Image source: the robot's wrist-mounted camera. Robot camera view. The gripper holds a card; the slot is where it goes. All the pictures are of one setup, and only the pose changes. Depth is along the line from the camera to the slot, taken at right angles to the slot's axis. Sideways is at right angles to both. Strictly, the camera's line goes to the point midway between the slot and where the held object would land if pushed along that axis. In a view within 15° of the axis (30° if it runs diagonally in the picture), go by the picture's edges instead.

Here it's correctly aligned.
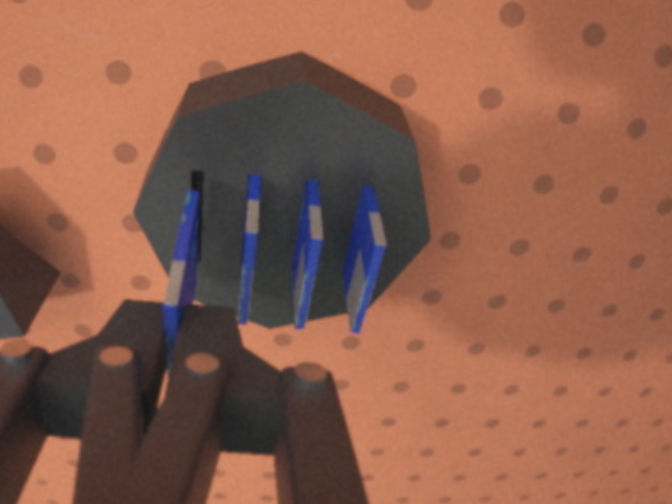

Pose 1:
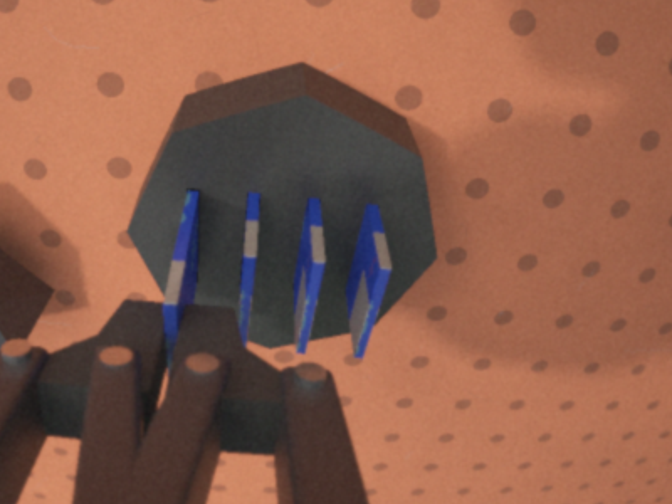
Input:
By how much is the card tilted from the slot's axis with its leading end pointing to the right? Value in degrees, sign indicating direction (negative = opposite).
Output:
0
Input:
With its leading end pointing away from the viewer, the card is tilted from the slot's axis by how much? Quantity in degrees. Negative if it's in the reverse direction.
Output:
0
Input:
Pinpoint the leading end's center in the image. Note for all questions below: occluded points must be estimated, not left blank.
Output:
(192, 239)
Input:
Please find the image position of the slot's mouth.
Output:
(192, 238)

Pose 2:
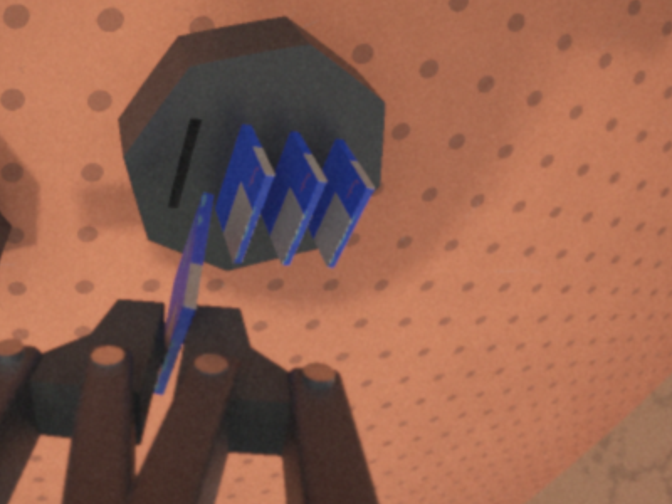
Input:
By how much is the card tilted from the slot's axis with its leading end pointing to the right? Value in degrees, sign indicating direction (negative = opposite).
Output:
15
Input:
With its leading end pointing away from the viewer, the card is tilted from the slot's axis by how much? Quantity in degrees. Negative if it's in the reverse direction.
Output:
7
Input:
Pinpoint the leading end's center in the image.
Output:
(192, 238)
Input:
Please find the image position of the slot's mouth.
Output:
(183, 165)

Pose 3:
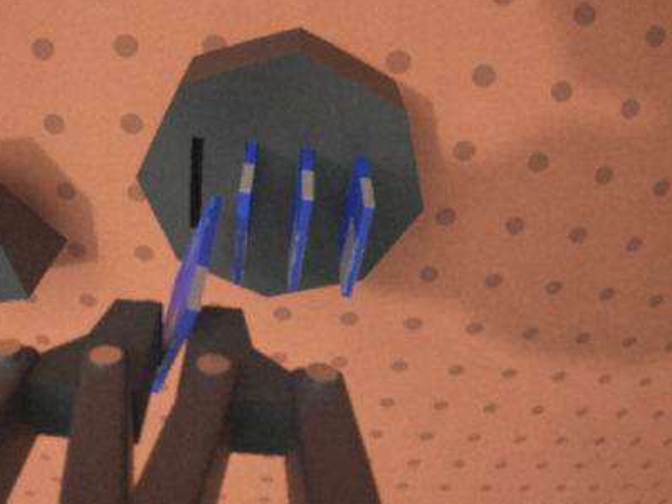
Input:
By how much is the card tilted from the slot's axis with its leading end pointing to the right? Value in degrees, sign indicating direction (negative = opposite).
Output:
0
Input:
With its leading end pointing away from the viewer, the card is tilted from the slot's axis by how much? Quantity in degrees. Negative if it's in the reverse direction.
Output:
0
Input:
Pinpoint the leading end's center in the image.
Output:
(197, 239)
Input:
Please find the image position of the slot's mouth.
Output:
(196, 185)

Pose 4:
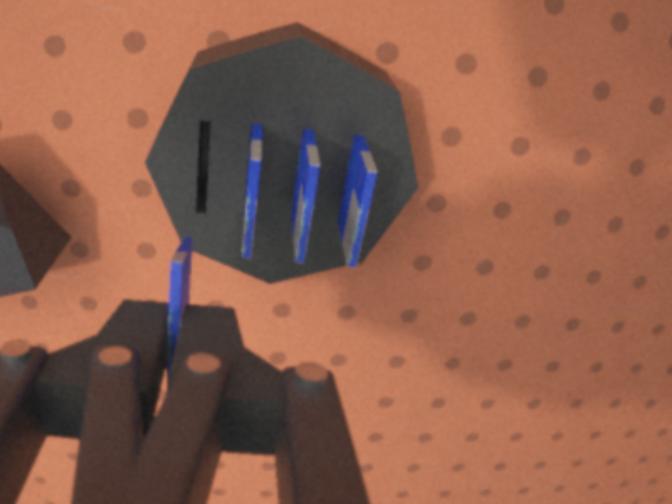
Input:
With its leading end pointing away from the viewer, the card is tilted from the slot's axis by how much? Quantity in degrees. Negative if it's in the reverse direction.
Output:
25
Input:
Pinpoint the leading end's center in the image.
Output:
(185, 291)
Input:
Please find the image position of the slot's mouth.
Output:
(202, 168)

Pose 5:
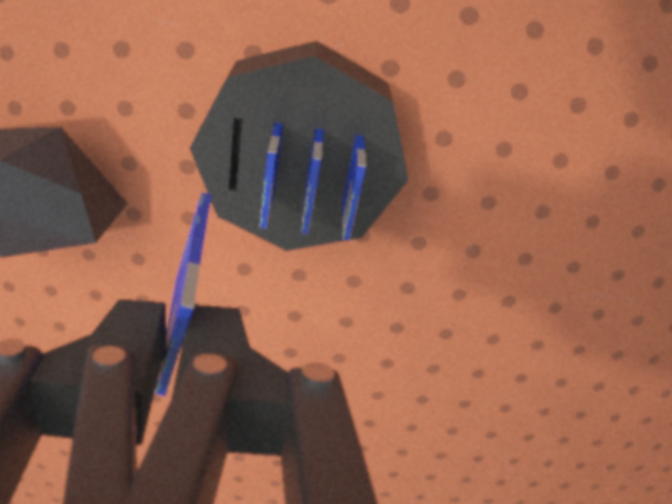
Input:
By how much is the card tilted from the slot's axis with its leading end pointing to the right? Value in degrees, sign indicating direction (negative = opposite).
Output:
-6
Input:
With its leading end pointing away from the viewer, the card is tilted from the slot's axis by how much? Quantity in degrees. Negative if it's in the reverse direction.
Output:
-1
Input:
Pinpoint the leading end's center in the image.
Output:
(192, 238)
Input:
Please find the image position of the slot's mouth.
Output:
(235, 155)

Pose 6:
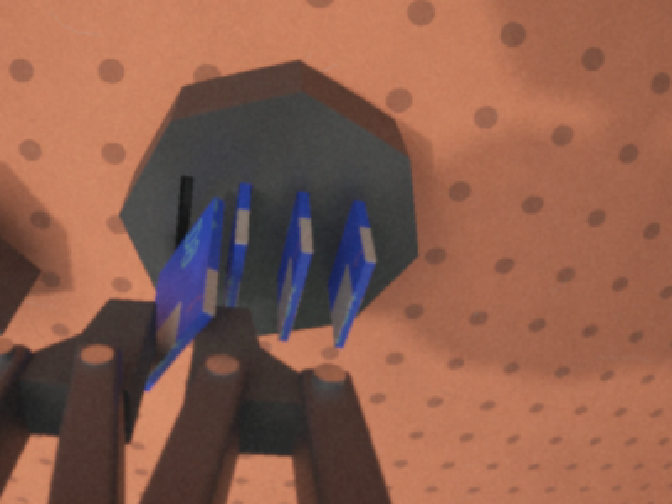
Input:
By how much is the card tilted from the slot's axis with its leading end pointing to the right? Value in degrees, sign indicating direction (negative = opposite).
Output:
-1
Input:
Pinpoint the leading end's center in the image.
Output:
(190, 238)
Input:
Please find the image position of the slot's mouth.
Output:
(183, 224)

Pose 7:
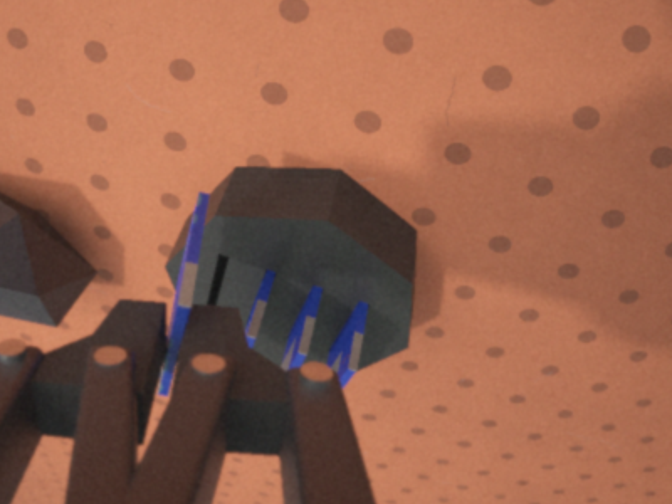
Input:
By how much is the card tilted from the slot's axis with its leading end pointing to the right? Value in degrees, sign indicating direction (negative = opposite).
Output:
-9
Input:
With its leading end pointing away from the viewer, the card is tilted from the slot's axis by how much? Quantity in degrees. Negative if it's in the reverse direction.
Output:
12
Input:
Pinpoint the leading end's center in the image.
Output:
(192, 238)
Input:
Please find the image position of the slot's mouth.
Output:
(216, 285)
